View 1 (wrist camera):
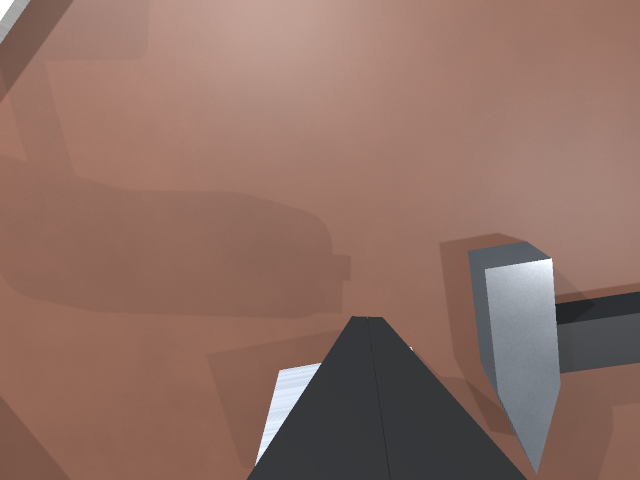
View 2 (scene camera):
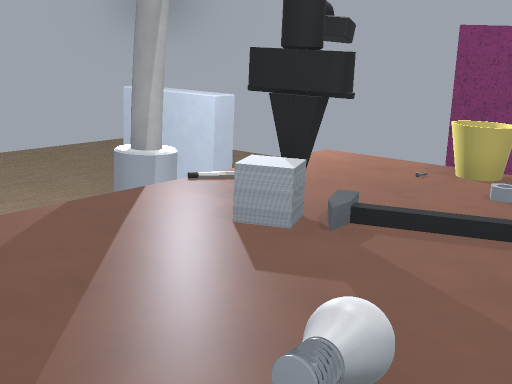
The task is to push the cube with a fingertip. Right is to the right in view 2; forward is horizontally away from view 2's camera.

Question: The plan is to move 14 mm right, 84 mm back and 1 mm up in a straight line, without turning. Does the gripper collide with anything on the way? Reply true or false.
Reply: true
